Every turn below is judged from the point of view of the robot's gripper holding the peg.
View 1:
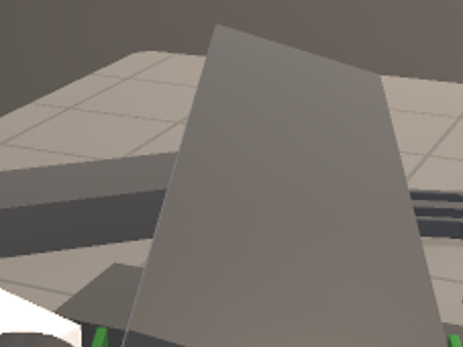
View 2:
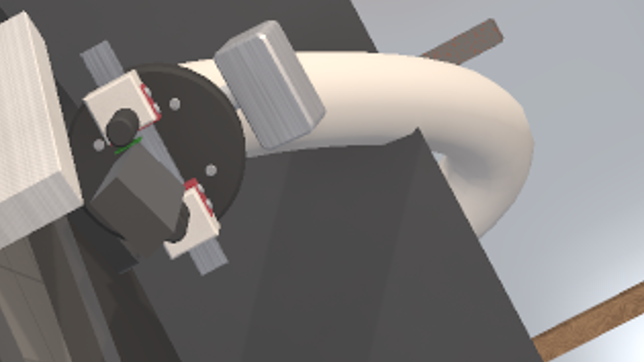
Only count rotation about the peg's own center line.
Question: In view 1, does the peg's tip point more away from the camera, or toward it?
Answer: away

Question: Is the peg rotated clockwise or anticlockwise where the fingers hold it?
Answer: clockwise
